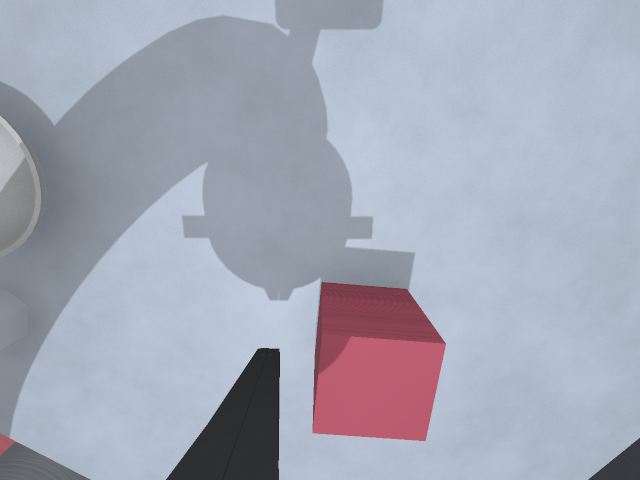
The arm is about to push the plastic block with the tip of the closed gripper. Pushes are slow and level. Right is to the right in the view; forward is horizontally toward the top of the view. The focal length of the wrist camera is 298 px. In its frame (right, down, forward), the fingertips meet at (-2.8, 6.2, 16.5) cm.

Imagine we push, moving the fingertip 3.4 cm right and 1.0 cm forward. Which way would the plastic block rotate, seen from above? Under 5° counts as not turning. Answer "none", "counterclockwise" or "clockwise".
clockwise

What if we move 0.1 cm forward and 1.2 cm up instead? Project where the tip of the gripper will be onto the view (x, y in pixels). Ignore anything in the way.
(265, 365)

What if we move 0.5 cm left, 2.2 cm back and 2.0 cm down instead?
(267, 364)
